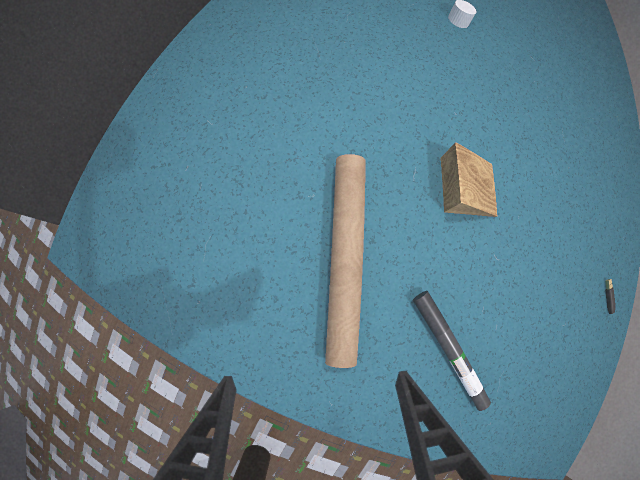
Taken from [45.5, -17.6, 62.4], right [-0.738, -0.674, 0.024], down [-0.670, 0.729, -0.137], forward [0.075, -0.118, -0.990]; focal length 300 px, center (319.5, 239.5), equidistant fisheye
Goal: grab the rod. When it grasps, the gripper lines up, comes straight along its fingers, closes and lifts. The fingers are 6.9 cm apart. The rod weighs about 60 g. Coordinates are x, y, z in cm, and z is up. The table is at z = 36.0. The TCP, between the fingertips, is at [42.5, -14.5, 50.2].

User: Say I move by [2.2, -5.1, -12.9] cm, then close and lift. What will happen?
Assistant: It's held firmly, and lifts cleanly.
